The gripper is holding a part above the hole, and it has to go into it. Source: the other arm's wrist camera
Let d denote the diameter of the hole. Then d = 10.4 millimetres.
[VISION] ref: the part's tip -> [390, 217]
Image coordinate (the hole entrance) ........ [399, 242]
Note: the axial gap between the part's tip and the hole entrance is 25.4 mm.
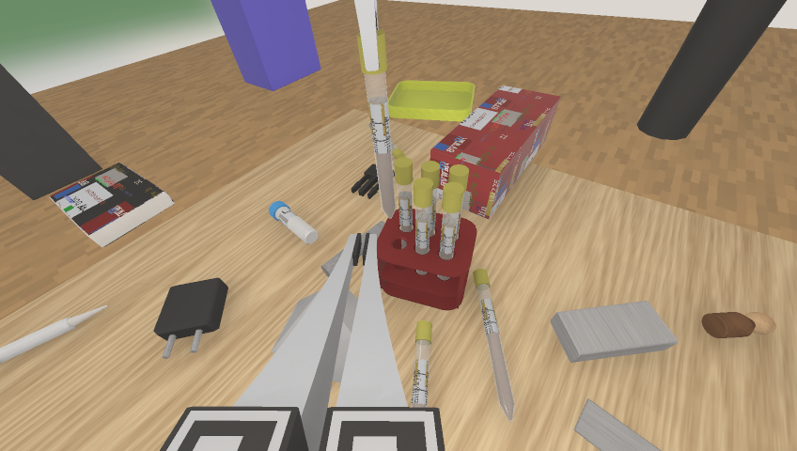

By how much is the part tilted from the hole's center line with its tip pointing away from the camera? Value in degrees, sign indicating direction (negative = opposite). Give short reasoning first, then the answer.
Tip at [390, 217]
50 mm back along its center line: [383, 150]
If it were straight, that would be at [383, 151]
The difference has a component of 0.5 px farther from the camera
At about 1.03 px/mm, that's 0.5 / 1.03 = 0.5 mm
Its back end leans asin(0.5 / 50) = 1° that way, so its tip points closer to the camera
=> -1
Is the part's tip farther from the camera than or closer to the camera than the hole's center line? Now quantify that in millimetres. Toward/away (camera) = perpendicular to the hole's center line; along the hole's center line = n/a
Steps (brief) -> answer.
Tip at [390, 217], hole at [399, 242]
Gap along the axis ≈ 25.4 mm
Pushed straight in, it lands at [392, 242]
Its miss has a component of 1.3 px farther from the camera
Scale that way ≈ 1.06 px/mm
Offset = 1.3 / 1.06 = 1.2 mm
=> 1.2 mm farther
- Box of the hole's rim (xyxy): [392, 237, 406, 248]
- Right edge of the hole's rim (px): [406, 242]
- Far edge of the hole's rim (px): [398, 237]
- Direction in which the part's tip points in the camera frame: [0.07, 0.68, 0.73]
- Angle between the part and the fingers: 1°
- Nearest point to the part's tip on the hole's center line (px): [397, 218]
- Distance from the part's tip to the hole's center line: 5.0 mm
